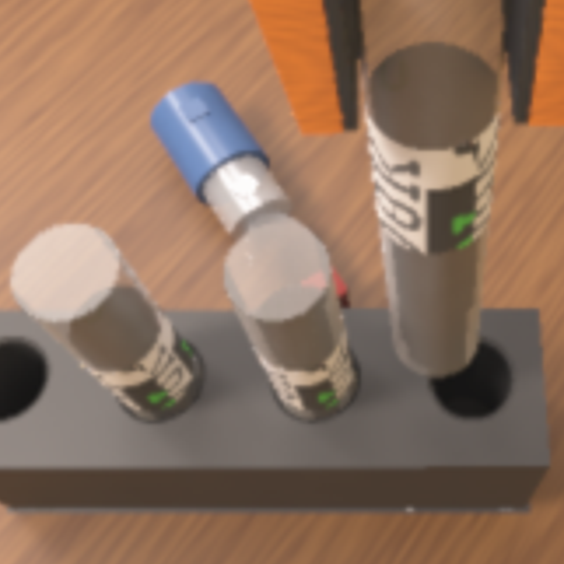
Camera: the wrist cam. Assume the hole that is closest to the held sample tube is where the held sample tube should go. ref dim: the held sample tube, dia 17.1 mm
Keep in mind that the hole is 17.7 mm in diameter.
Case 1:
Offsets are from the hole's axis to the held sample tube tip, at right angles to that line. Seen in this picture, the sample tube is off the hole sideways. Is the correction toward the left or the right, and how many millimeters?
Toward the right, 8 mm

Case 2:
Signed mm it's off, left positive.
8 mm

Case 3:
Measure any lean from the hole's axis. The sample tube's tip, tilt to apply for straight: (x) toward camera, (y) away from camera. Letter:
y

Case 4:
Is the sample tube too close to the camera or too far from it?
Too far

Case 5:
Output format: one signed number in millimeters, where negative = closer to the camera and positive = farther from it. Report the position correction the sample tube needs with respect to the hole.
-2

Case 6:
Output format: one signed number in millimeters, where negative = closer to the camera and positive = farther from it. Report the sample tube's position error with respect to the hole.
2
